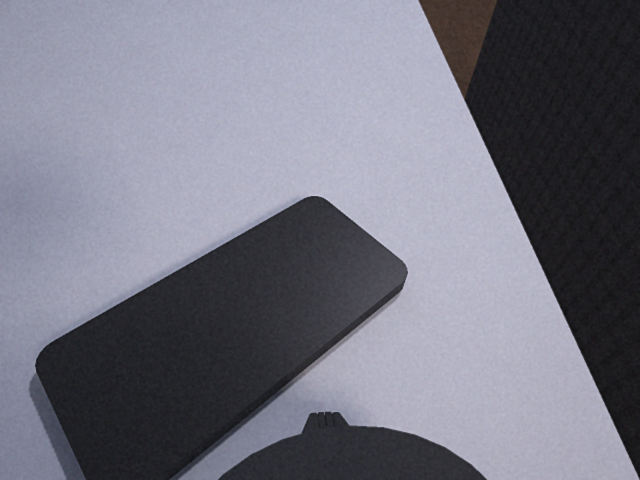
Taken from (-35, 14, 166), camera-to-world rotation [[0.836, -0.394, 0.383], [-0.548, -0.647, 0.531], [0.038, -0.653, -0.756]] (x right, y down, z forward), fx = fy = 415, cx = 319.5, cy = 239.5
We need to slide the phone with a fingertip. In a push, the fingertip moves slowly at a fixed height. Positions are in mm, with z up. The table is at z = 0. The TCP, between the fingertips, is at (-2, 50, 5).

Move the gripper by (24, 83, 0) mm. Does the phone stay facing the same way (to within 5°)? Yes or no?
No
